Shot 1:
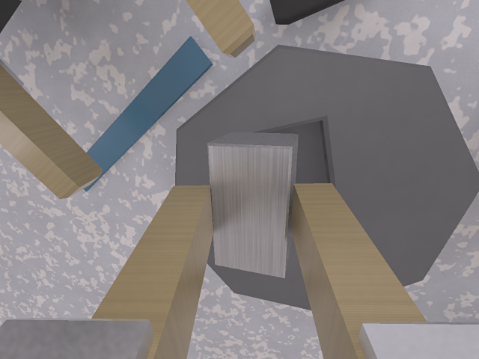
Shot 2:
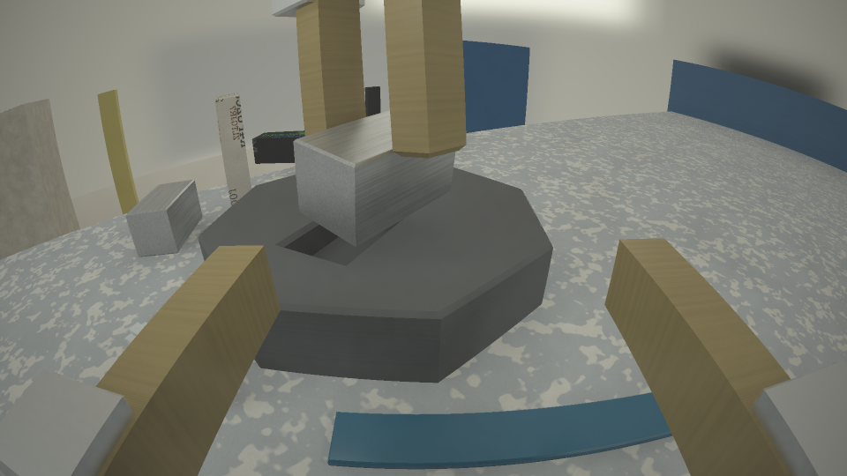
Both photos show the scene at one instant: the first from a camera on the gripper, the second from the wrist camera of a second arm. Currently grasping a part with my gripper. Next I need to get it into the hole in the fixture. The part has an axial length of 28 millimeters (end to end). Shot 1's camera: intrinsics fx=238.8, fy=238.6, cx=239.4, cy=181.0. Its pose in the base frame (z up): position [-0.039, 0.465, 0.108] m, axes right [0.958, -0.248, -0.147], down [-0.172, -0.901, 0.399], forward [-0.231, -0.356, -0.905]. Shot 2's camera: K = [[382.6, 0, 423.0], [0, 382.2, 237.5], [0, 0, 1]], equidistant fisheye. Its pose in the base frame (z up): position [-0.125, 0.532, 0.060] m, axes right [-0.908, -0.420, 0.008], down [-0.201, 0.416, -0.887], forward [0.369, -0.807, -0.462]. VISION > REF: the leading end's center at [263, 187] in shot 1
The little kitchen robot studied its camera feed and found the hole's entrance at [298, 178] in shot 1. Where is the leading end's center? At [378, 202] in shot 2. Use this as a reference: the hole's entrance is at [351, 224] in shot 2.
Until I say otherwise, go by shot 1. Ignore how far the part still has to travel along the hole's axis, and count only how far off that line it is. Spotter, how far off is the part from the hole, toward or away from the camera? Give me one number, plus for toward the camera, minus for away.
+2 mm
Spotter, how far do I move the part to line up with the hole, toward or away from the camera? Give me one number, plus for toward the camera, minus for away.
-2 mm
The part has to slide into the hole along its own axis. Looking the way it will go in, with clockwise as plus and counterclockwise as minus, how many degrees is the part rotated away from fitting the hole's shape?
+13°
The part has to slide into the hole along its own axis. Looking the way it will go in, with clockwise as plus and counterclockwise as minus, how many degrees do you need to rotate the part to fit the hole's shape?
-13°
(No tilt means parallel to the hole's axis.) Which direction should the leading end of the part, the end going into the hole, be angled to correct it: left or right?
left
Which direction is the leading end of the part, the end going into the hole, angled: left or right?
right
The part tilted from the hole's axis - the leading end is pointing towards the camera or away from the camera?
away
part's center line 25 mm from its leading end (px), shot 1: [249, 211]
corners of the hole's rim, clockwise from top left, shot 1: [258, 135], [323, 120], [335, 217], [279, 225]
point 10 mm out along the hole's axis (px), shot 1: [300, 186]
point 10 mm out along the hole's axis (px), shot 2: [349, 201]
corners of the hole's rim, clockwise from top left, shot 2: [281, 243], [356, 197], [412, 207], [344, 261]
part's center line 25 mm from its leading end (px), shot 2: [380, 139]
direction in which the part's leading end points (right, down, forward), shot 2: [-0.08, 0.81, 0.58]
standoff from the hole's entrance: 14 mm
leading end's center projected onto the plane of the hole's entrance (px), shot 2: [380, 236]
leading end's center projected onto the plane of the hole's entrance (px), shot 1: [265, 176]
